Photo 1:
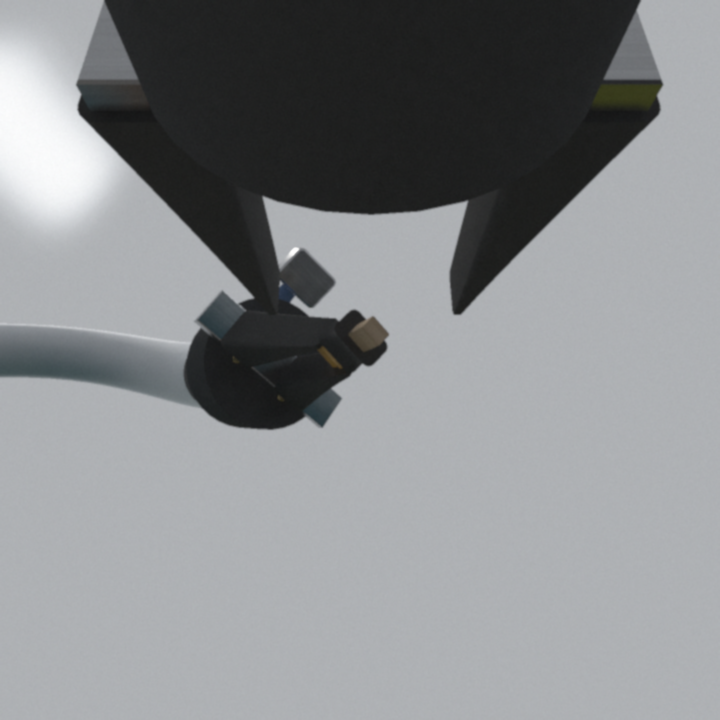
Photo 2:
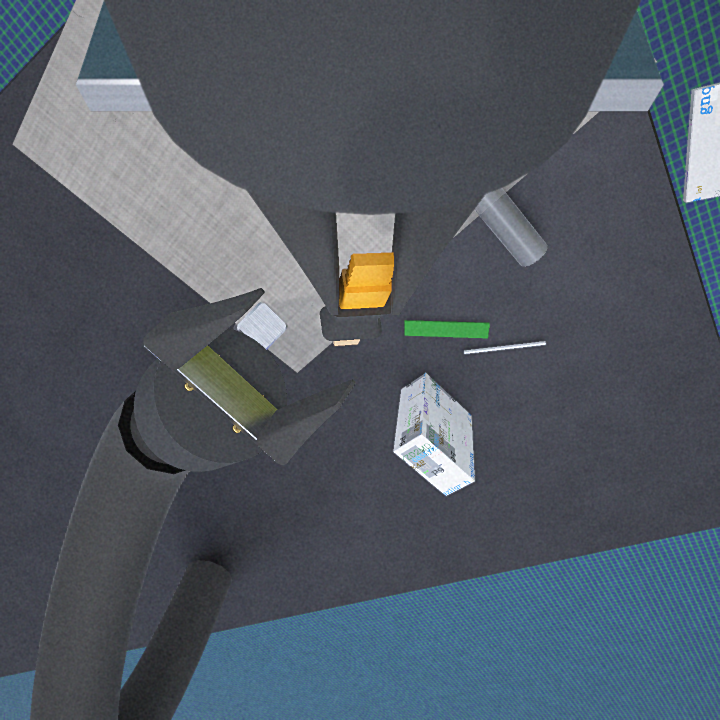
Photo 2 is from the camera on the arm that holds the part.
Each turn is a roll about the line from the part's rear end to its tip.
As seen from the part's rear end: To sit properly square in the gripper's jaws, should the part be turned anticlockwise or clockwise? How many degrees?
9° clockwise
